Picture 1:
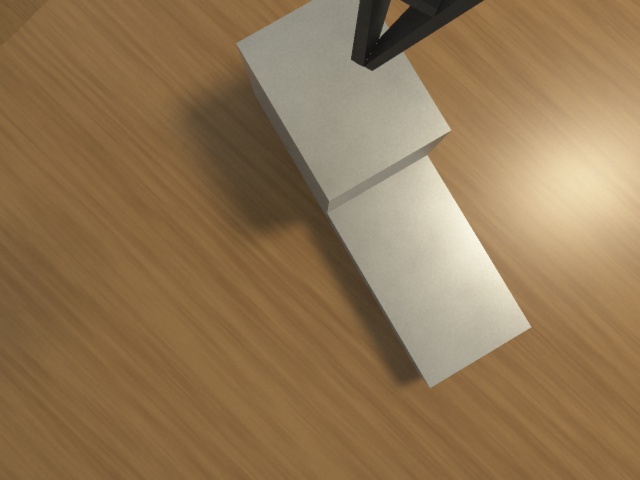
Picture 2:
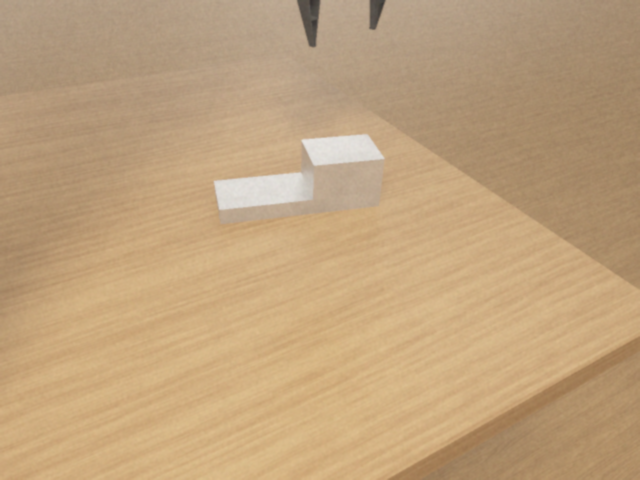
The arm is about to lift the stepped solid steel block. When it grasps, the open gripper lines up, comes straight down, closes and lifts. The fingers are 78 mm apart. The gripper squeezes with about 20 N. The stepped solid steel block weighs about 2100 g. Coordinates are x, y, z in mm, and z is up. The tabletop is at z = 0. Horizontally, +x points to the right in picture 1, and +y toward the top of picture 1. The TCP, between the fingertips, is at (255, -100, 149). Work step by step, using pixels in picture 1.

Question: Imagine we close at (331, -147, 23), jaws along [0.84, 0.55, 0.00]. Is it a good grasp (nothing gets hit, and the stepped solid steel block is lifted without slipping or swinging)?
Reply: Open fingertips: (353, 298) and (502, 200)
Their height above the table: 23 mm
Way in: clear.
Between the pads: nothing. They close 6 mm short of it.
Answer: No
